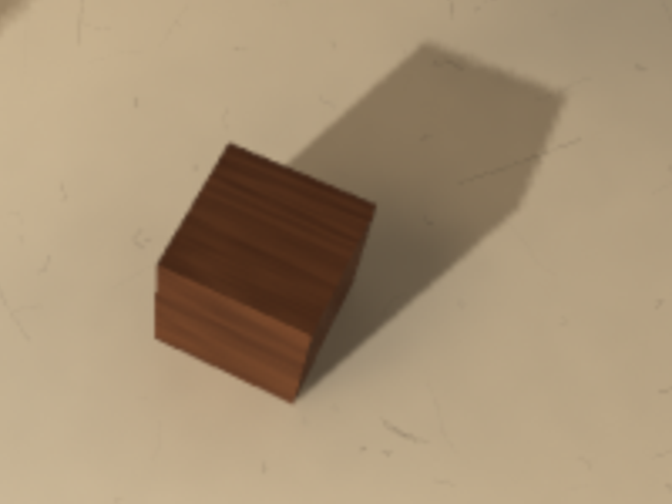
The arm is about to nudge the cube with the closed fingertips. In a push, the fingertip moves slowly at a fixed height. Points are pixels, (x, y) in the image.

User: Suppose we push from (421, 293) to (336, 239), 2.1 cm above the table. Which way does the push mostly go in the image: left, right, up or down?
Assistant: left

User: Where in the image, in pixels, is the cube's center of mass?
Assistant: (261, 274)

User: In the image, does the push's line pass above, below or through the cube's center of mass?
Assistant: Above it

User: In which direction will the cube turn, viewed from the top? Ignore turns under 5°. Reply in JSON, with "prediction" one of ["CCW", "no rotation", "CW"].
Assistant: {"prediction": "CCW"}
